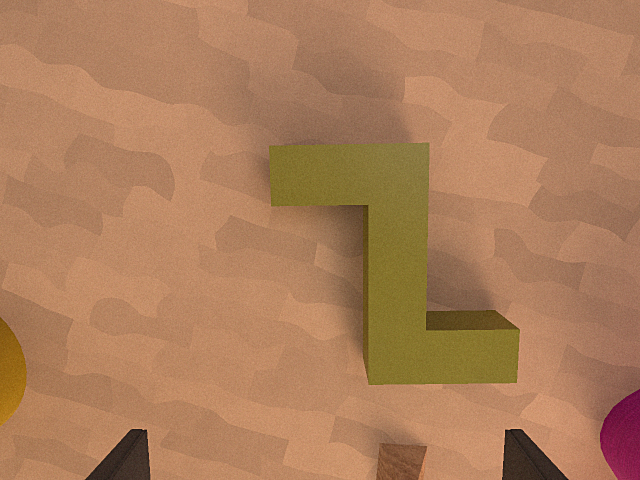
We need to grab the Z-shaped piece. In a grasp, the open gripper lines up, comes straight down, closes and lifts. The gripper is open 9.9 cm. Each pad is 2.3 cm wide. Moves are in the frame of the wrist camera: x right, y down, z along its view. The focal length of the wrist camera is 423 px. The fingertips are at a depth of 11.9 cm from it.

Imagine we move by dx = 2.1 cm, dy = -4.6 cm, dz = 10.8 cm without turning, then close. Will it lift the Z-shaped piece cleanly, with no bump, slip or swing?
Yes
